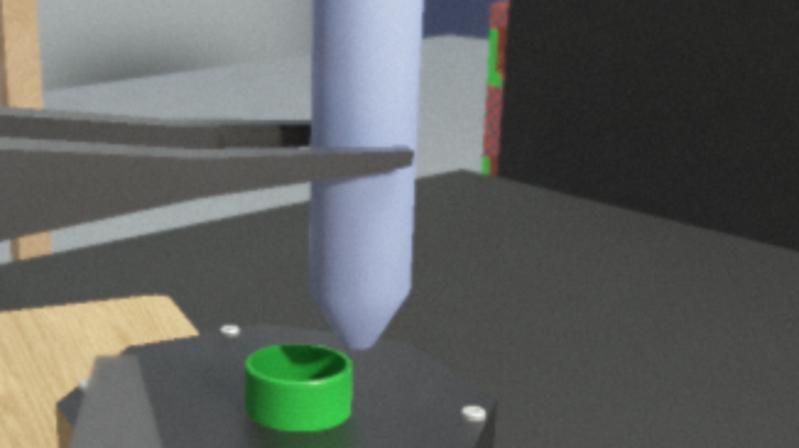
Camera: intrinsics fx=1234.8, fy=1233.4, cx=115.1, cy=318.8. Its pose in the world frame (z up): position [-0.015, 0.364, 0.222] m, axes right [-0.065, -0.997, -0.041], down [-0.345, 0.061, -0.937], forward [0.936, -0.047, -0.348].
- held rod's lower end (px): [357, 343]
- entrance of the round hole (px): [298, 362]
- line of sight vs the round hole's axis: 68°
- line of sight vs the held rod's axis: 68°
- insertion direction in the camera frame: [0.04, 0.94, 0.35]
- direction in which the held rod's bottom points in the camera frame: [0.04, 0.94, 0.35]
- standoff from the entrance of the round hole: 9 mm
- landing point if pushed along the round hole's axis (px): [356, 374]
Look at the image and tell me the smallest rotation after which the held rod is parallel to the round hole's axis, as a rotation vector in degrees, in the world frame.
[0, 0, 0]
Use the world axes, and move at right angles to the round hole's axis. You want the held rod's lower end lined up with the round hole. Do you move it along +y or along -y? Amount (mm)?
+y, 14 mm
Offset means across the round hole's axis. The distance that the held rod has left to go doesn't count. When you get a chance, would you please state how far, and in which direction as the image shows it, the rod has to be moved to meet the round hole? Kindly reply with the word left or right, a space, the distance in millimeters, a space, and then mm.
left 16 mm
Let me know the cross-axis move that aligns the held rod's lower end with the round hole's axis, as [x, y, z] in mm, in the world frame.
[10.5, 13.7, 0.0]
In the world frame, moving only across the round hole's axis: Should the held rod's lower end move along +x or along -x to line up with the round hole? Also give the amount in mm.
+x, 11 mm
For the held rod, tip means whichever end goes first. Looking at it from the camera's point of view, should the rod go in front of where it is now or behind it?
behind
